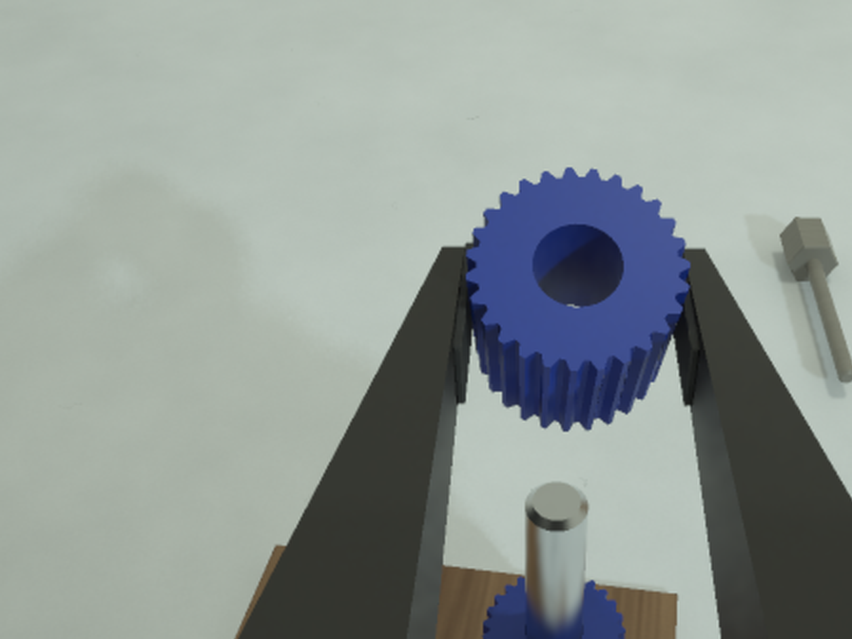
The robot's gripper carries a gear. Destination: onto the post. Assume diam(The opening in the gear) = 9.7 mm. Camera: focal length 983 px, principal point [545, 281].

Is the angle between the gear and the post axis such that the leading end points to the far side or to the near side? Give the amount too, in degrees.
far side, 28°
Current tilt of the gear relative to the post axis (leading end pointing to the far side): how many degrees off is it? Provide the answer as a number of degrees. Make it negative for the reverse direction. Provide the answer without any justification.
28
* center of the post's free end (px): [556, 500]
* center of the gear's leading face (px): [569, 340]
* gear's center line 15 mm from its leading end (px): [574, 293]
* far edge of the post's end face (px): [557, 482]
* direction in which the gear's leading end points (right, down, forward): [-0.02, 0.41, 0.91]
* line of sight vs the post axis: 40°
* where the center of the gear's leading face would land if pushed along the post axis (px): [564, 502]
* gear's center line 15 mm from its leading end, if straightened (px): [572, 243]
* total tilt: 28°
